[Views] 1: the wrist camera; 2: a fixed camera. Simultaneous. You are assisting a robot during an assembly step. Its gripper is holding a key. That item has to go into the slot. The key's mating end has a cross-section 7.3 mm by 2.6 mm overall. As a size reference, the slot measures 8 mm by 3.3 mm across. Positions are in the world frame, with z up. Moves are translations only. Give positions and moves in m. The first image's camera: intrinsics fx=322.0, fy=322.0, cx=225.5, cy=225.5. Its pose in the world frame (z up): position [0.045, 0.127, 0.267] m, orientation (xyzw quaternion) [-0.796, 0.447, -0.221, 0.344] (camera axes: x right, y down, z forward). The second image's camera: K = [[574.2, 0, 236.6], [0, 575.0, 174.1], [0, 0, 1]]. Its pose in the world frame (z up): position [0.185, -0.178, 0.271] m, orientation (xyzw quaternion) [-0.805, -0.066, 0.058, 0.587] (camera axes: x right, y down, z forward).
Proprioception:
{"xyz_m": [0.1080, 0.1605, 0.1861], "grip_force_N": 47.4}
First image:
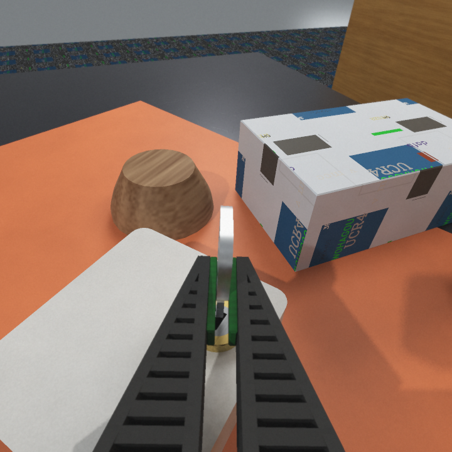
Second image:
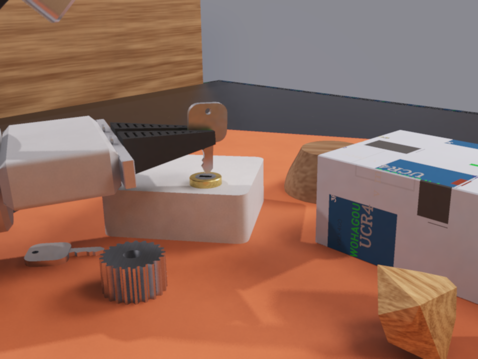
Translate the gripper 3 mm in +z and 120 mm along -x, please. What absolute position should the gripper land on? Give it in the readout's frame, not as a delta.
[-0.0120, 0.1605, 0.1891]
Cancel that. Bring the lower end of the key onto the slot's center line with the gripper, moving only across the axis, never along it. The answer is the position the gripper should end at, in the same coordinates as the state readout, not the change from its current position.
[0.1071, 0.1605, 0.1861]
